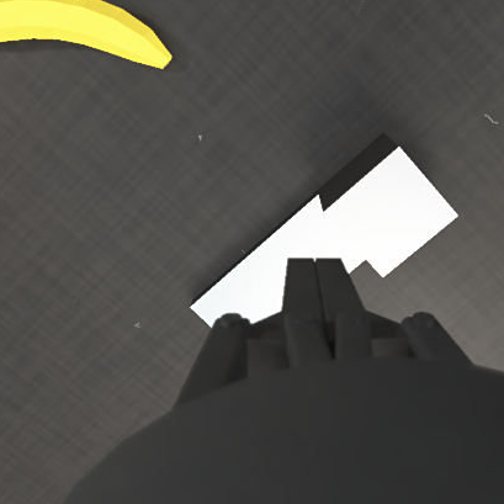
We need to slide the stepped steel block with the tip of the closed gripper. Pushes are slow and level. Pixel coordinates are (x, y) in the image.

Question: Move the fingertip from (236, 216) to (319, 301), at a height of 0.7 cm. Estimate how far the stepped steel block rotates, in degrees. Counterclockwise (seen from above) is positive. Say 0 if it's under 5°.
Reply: 42
